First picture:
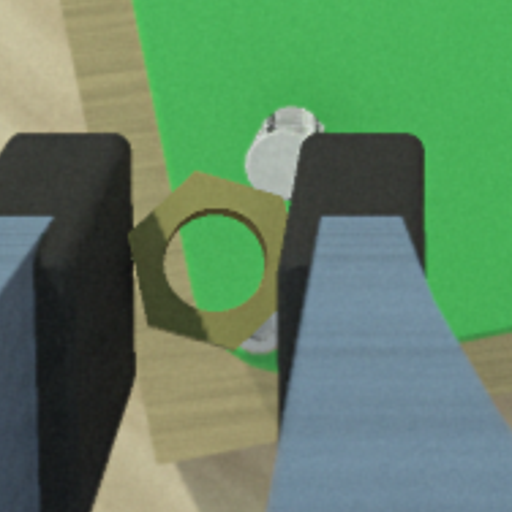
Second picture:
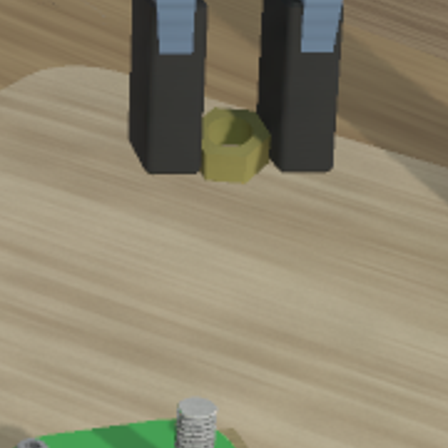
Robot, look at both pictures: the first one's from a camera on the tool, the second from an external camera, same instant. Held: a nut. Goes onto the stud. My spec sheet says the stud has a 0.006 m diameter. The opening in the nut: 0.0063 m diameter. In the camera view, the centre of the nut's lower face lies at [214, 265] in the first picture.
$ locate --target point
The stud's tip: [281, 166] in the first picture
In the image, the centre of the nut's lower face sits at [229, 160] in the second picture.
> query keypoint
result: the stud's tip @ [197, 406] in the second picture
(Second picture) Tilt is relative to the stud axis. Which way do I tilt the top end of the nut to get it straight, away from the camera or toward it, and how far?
Away from the camera, 17 degrees
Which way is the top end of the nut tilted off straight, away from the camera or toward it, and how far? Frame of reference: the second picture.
Toward the camera, 17 degrees
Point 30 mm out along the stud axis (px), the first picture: [253, 238]
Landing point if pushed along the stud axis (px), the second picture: [209, 407]
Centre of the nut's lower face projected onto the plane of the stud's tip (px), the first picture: [260, 163]
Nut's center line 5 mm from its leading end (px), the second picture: [230, 132]
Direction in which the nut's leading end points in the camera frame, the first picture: [-0.16, 0.23, 0.96]
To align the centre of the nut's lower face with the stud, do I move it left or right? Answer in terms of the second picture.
Left
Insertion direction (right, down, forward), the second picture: [-0.05, 0.85, 0.52]
